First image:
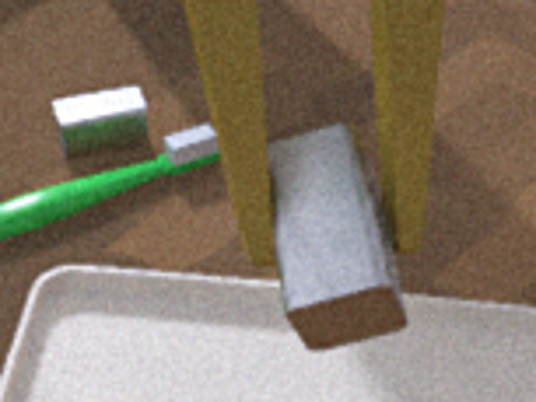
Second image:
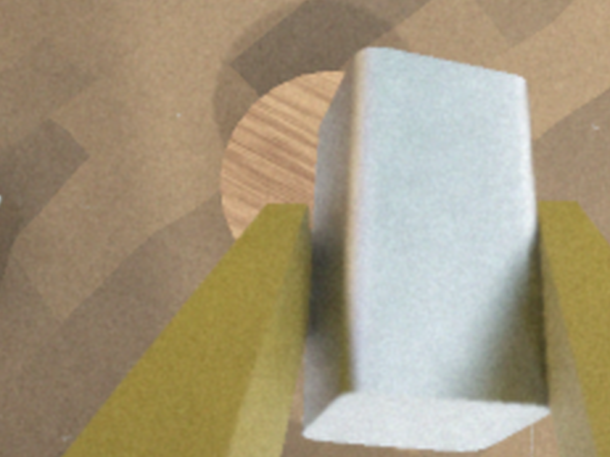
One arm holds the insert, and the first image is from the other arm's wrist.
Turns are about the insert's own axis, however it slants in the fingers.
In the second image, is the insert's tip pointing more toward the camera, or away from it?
away
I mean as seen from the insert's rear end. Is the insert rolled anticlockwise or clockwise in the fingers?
clockwise
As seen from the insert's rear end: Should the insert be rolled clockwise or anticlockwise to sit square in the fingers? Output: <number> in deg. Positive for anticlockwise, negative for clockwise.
21
